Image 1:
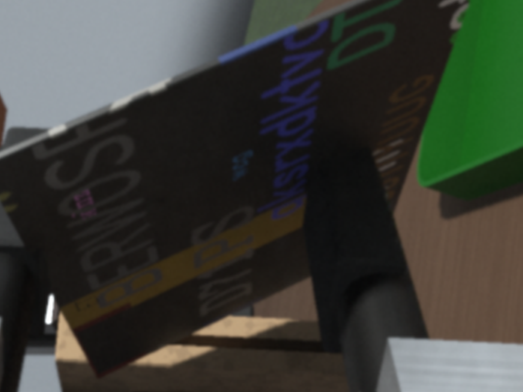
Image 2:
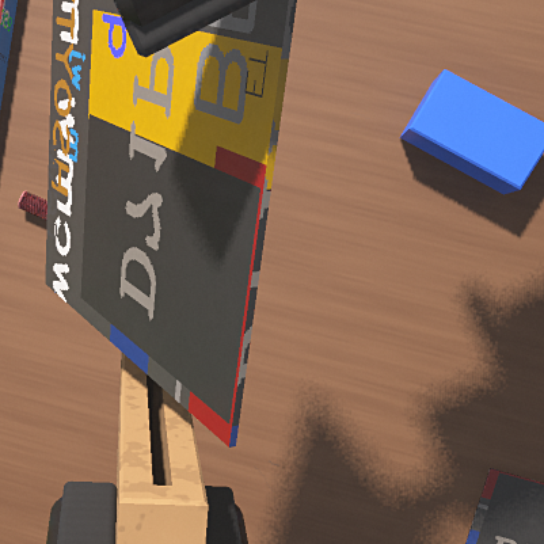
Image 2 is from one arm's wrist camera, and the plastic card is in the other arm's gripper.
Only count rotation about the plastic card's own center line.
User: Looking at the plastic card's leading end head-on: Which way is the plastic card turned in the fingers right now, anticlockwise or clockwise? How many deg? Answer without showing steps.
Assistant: 26.8° clockwise
